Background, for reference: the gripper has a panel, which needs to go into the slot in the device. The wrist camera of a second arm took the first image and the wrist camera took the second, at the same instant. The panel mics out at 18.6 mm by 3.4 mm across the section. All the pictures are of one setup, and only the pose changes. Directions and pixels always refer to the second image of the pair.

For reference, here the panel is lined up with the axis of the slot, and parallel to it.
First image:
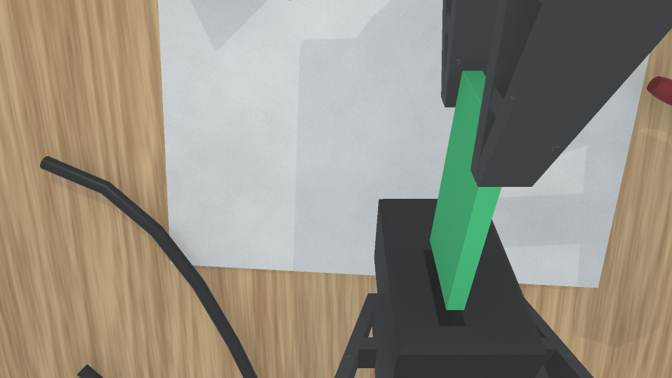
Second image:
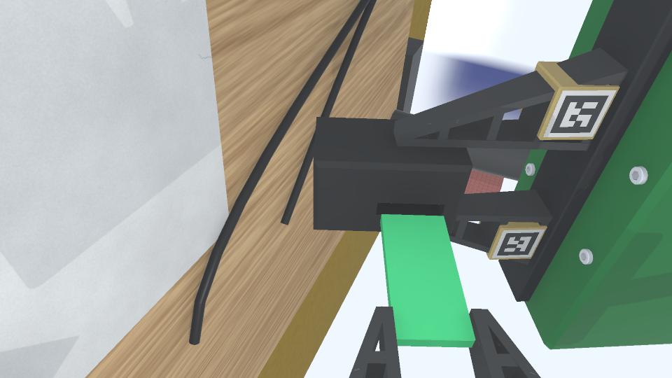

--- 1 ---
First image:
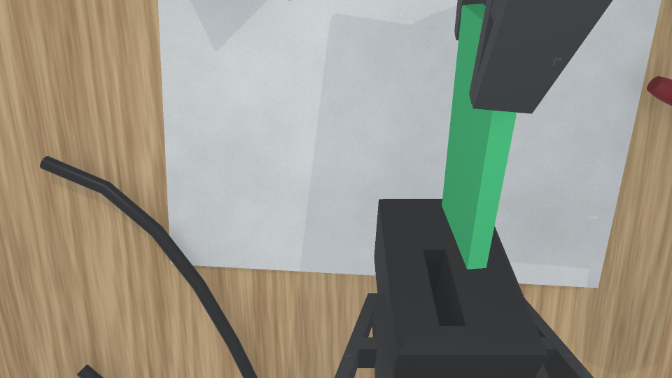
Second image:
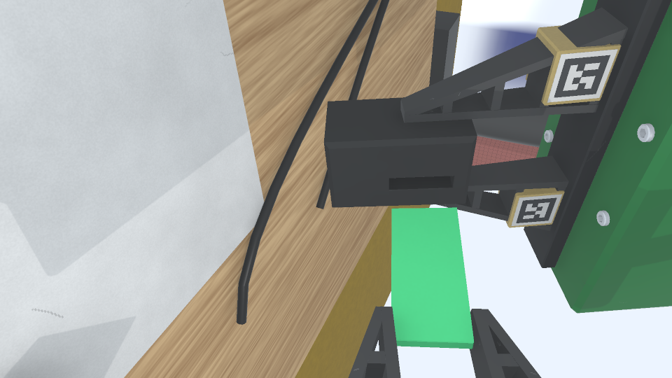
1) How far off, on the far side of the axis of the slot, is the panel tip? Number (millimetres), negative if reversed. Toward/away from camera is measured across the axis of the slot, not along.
-1.8
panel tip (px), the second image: [423, 211]

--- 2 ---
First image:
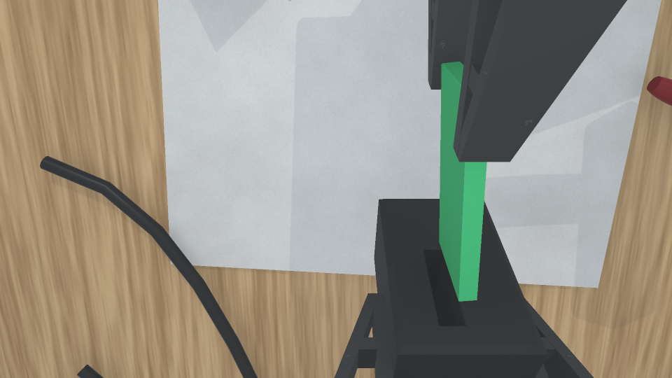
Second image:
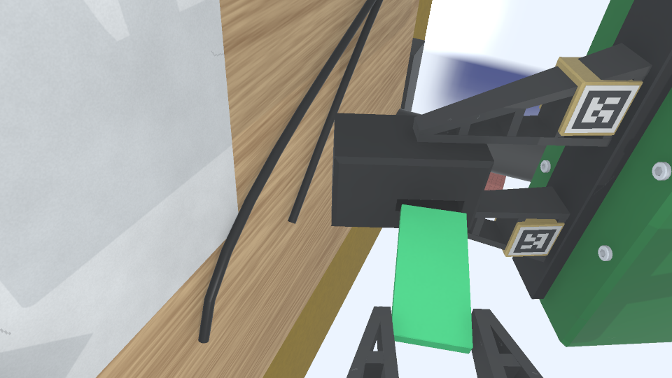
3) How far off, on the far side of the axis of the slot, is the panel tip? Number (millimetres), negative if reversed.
-2.1
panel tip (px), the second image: [432, 212]

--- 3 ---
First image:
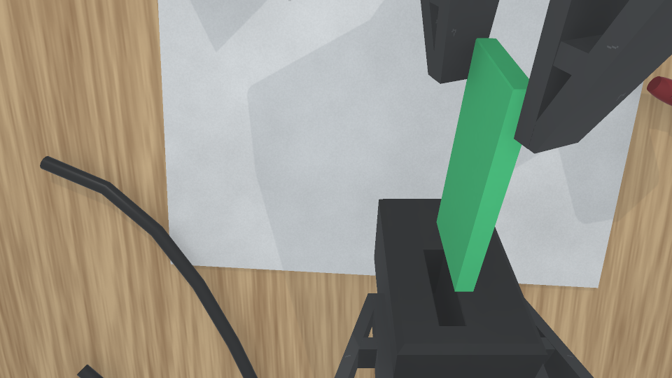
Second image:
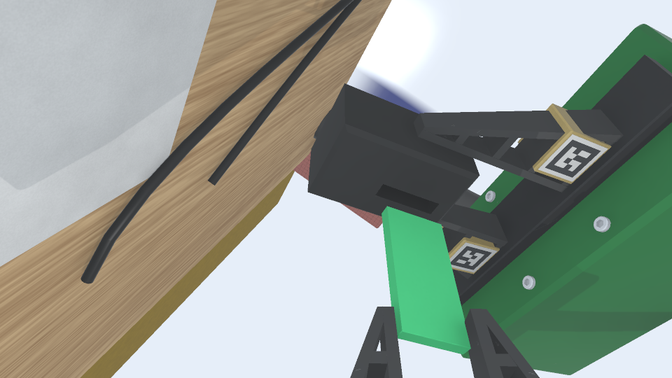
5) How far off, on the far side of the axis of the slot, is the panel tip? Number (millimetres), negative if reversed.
-0.7
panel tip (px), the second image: [411, 218]

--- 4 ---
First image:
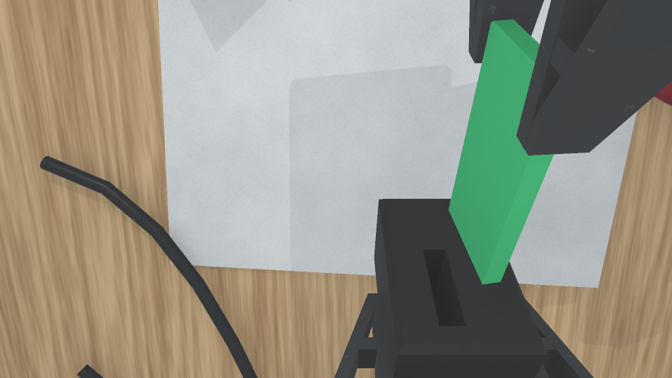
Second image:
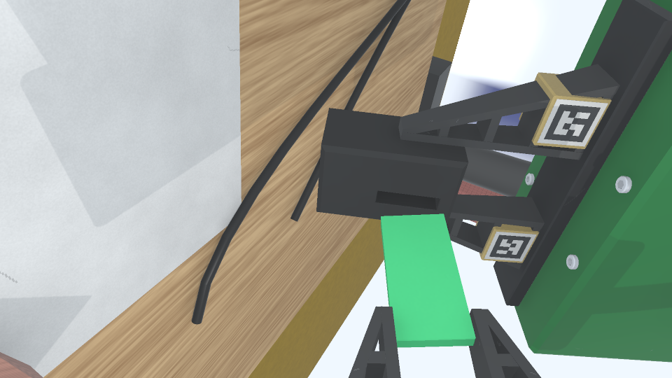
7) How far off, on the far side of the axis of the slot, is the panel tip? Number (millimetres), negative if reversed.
-3.7
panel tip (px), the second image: [411, 218]

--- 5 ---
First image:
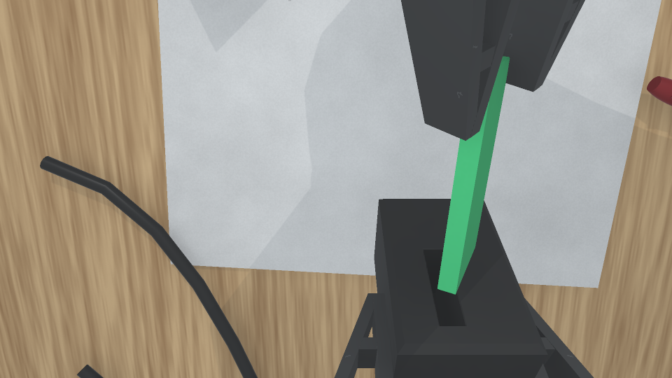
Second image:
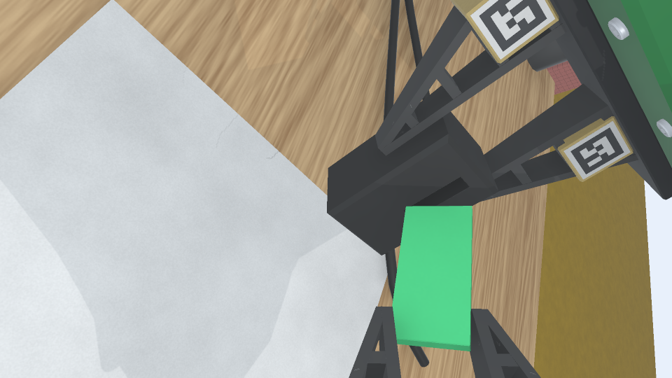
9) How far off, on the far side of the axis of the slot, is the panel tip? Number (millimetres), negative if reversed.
-2.1
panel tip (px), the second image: [438, 209]
